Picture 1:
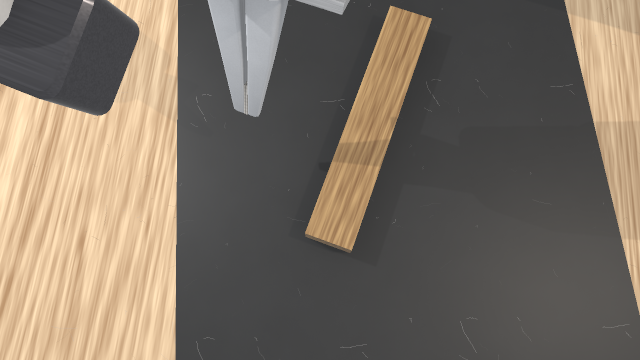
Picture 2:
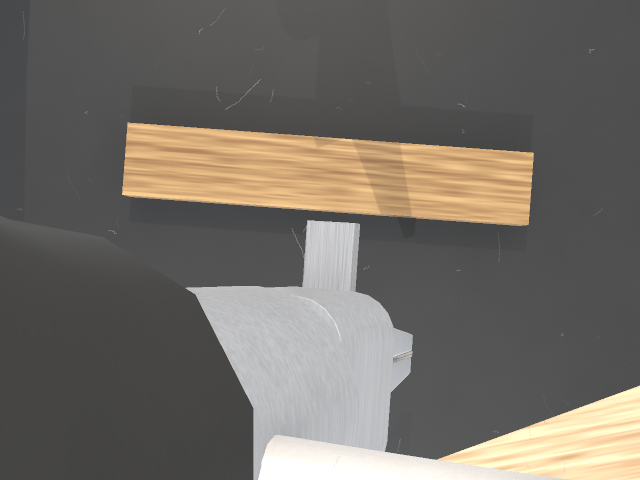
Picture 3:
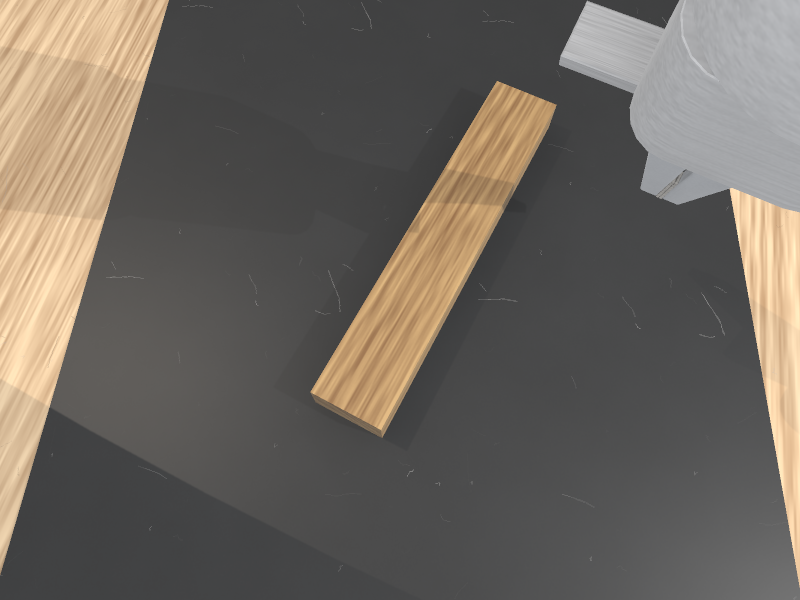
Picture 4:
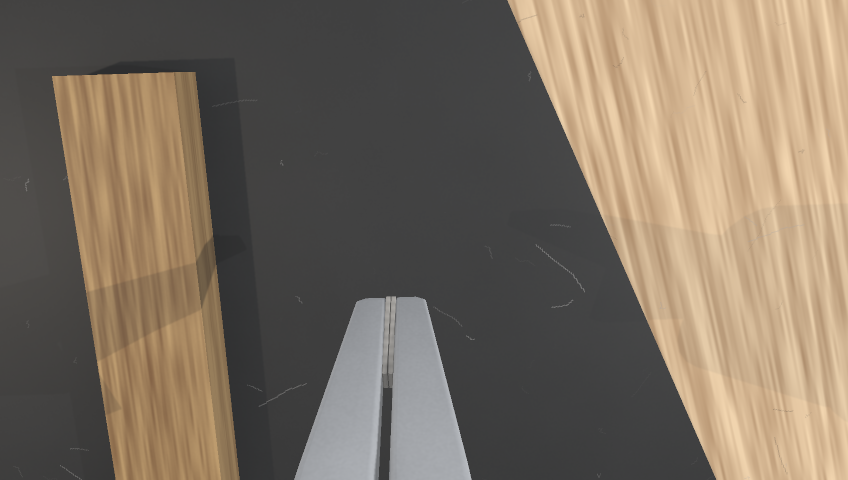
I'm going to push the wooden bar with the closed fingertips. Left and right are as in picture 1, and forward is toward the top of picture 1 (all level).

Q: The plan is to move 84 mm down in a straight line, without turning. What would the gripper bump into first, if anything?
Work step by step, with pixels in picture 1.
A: Path of the gripper's tip: (247, 111) to (263, 153)
Height above the table: 52 mm to -31 mm
After 52 mm, a finger hits the table at (258, 138).
Answer: The table
